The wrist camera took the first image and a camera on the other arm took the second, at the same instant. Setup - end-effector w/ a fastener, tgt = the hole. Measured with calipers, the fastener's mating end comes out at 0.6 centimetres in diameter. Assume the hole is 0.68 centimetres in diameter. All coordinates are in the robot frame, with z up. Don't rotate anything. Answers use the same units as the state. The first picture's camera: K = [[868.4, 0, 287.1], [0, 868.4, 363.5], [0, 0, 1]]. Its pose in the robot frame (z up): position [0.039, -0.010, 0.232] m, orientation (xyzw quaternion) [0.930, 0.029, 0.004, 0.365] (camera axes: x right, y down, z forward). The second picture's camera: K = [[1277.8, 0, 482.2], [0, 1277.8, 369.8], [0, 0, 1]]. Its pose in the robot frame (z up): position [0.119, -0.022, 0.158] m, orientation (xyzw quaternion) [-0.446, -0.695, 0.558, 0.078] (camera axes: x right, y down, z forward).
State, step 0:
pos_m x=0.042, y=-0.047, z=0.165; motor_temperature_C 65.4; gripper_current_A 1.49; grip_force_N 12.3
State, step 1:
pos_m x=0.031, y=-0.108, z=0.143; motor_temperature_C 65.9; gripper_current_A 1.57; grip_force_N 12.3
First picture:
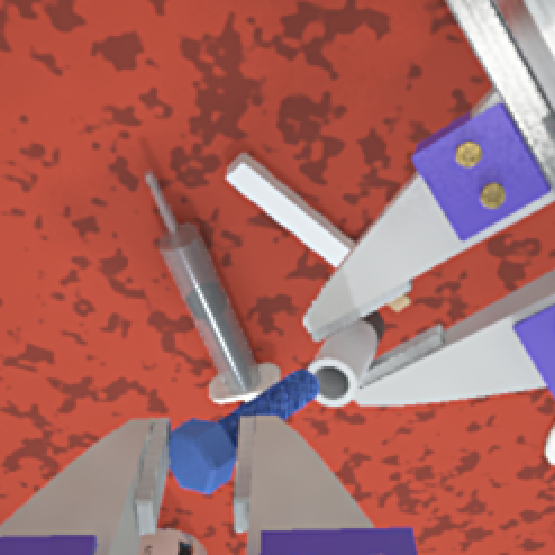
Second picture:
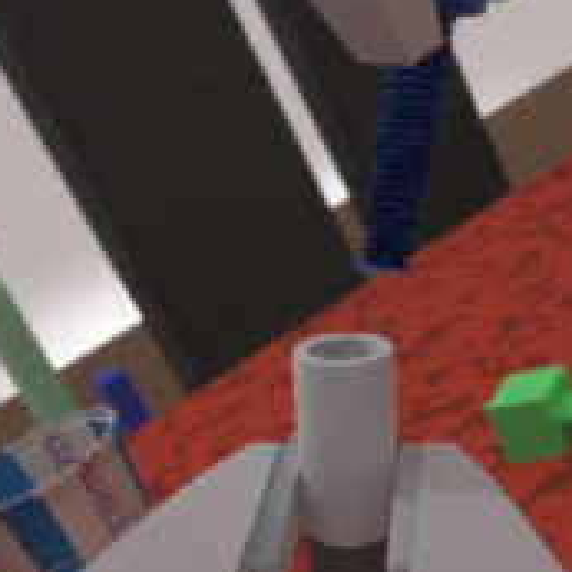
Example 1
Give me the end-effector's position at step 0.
x=0.042, y=-0.047, z=0.165
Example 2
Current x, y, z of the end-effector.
x=0.031, y=-0.108, z=0.143
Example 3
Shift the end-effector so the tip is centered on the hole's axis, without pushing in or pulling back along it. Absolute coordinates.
x=0.034, y=-0.111, z=0.145
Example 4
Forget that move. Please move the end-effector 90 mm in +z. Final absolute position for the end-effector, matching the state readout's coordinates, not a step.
x=0.031, y=-0.108, z=0.233
